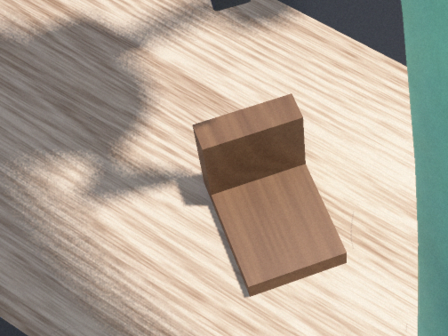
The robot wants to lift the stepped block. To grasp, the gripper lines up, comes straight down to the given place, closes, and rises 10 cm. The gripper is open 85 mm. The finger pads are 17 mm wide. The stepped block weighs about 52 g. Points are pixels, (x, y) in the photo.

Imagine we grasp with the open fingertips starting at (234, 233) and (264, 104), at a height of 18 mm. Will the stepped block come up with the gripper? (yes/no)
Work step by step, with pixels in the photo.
Way in: clear.
The fingers overlap it by 36 mm from their tips.
Width at the pads: 29 mm
Once gripped, the pads press on it head-on.
Weight: about 52 g
Center of mass: (263, 184), 16 mm horizontally from the middle of where it's gripped
The pads can hold that.
Answer: yes
